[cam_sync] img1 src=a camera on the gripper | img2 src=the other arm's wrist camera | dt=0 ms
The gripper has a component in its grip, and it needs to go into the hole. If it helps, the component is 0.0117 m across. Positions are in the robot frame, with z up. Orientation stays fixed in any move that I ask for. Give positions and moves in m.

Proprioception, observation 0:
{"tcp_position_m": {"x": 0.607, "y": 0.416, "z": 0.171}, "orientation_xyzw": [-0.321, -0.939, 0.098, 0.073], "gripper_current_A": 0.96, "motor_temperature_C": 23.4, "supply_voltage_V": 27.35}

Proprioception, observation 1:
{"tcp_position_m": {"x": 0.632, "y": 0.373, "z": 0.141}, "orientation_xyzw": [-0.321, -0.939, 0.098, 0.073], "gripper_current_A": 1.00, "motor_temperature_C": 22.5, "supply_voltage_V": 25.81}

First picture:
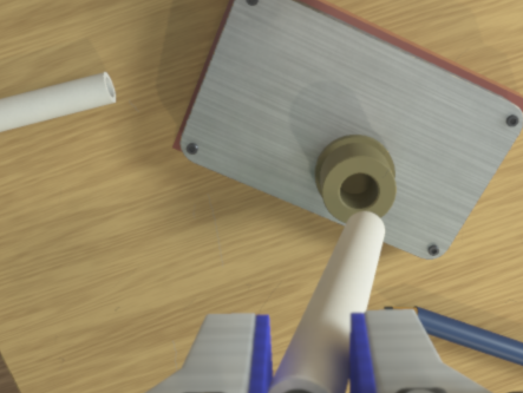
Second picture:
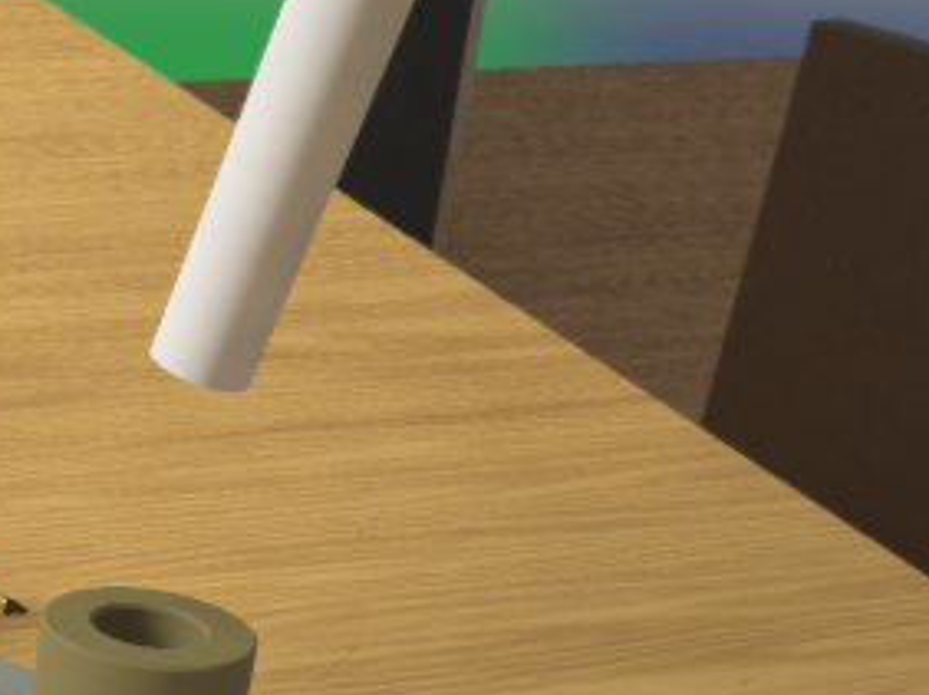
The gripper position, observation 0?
{"x": 0.607, "y": 0.416, "z": 0.171}
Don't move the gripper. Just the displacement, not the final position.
{"x": 0.000, "y": 0.000, "z": 0.000}
